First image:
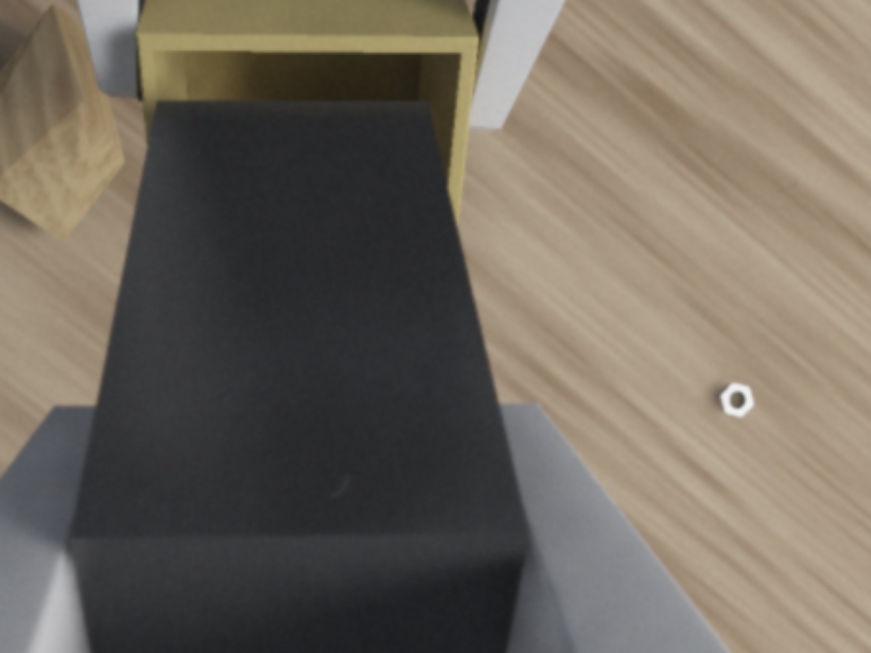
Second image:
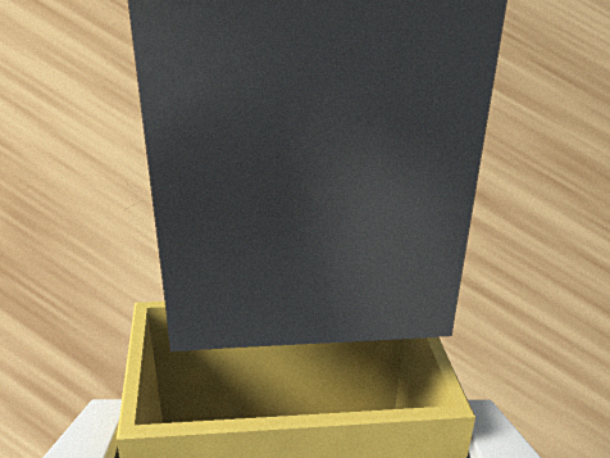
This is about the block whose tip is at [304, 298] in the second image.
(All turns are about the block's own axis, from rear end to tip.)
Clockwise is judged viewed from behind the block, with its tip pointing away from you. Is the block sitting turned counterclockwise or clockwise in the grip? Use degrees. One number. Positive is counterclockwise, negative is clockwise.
0
